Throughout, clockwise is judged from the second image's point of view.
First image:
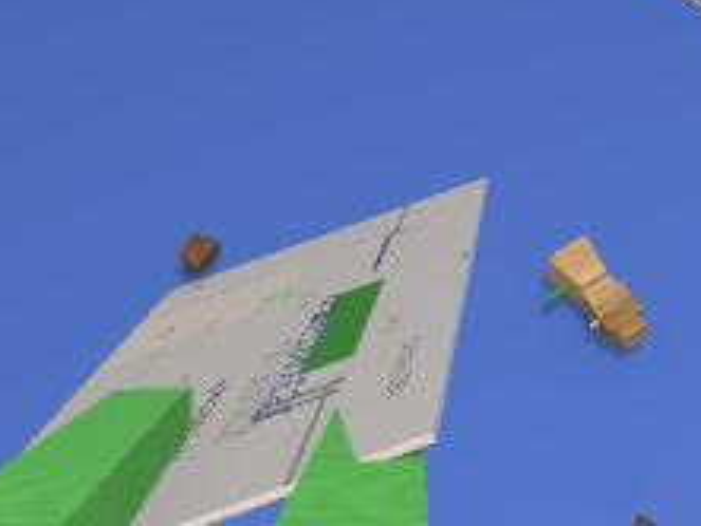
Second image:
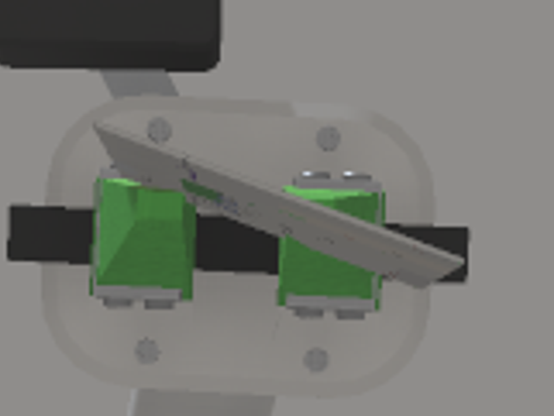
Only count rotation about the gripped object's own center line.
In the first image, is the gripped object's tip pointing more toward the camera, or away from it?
away
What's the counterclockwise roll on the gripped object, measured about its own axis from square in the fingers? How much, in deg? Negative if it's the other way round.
-18
